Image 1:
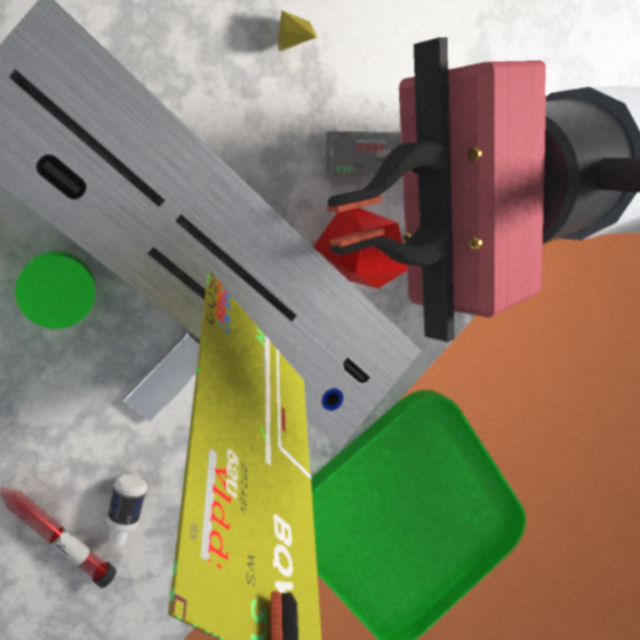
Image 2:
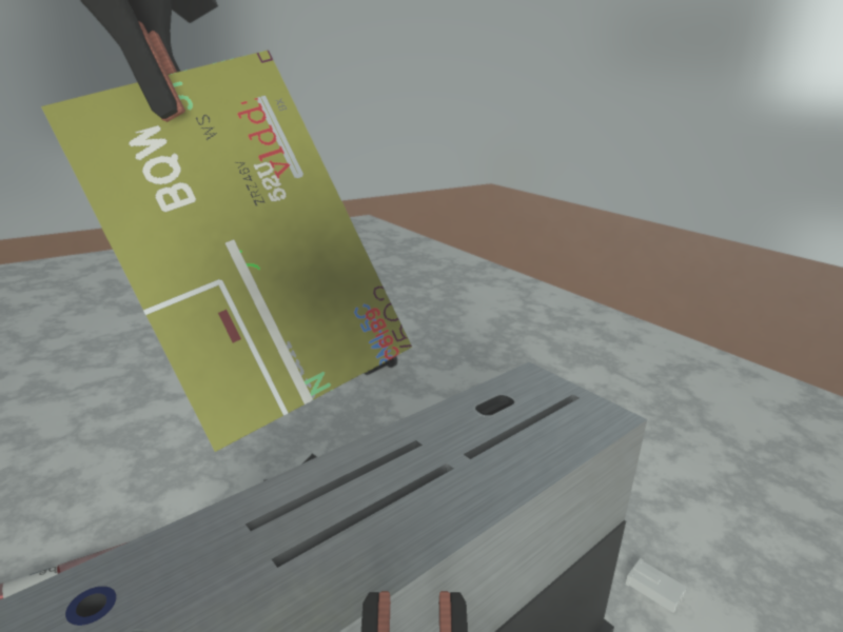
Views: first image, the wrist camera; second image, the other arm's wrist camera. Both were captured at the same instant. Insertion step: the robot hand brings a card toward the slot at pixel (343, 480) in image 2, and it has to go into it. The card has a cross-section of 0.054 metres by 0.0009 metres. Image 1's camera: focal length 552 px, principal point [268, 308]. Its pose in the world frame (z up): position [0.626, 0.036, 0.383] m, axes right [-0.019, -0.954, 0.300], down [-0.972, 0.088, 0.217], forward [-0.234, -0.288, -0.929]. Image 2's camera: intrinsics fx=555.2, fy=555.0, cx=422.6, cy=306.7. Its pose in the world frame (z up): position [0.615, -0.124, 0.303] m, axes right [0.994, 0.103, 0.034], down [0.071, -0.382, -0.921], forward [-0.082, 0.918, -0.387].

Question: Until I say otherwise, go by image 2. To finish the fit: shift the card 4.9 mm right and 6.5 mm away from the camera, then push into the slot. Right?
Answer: No. Swing the card's tail end 23.8 degrees right and 25.0 degrees towards the camera, pivoting on its tip. Turn it 12.4 degrees counterclockwise, as seen from its tail end. Then make that move, and slide it straight in.

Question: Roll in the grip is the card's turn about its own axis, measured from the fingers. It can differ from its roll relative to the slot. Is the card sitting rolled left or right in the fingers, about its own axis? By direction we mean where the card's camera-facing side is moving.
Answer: right

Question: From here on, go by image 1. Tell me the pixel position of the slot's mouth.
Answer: [213, 301]

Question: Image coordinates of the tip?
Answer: [260, 331]

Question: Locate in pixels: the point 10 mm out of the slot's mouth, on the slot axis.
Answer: [219, 308]

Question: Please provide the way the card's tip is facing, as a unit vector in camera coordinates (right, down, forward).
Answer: [-0.01, -0.68, 0.73]

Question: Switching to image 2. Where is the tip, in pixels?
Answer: [321, 395]

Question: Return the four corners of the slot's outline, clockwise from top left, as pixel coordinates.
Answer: [244, 523], [416, 440], [422, 445], [250, 531]

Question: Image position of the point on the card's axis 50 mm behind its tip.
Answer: [230, 211]

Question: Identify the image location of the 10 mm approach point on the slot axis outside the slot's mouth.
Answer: [342, 451]

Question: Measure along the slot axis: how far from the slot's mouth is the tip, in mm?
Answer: 32.0 mm

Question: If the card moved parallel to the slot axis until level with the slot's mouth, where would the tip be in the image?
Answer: [325, 498]

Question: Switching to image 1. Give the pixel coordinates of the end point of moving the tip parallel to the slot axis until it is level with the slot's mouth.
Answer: [234, 308]

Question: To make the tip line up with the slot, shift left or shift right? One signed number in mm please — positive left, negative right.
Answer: 7.6

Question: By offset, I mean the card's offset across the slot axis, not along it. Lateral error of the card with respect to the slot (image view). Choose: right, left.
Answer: Right
